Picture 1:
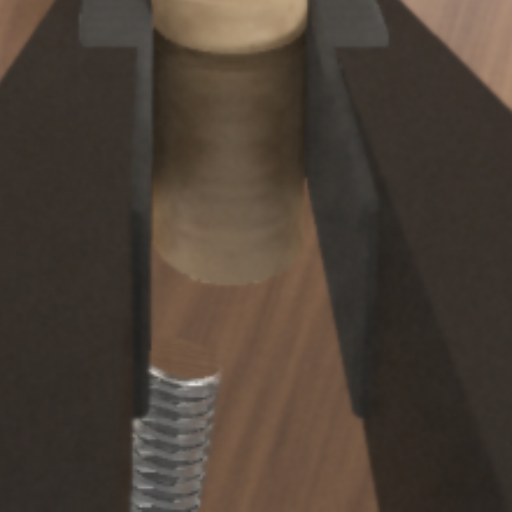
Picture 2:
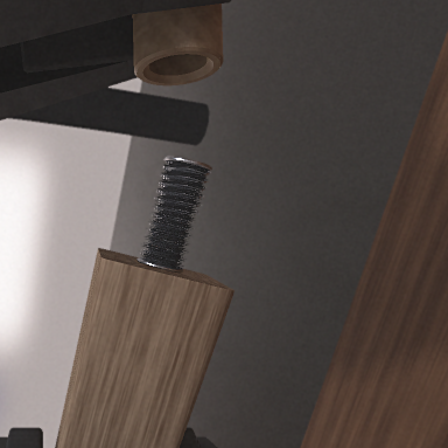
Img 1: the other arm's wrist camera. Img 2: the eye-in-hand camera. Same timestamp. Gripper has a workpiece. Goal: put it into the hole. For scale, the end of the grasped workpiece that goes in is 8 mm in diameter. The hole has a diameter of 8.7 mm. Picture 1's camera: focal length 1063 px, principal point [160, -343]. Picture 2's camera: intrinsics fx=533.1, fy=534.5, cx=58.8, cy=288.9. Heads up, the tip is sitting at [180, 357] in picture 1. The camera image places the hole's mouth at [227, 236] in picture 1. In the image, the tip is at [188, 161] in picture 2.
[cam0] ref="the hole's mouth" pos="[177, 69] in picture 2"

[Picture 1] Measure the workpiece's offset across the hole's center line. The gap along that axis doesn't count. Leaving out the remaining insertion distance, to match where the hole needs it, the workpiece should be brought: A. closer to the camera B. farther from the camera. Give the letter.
A

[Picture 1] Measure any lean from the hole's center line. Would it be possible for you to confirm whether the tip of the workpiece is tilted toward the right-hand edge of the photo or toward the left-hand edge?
It is tilted toward the right-hand edge.
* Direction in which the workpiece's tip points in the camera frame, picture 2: [0.24, -0.96, -0.16]
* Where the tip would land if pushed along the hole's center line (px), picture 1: [180, 221]
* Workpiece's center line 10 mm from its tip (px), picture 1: [162, 479]
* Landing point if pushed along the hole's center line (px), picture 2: [186, 80]

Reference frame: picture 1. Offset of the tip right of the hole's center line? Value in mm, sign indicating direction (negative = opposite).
-4.1

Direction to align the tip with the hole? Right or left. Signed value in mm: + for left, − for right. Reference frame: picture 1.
-4.1
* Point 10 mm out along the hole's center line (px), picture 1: [226, 343]

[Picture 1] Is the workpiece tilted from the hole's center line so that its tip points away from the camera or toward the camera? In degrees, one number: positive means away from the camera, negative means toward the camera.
16

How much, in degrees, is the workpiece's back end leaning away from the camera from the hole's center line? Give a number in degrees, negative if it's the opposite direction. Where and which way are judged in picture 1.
-16
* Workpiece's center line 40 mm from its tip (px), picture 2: [124, 394]
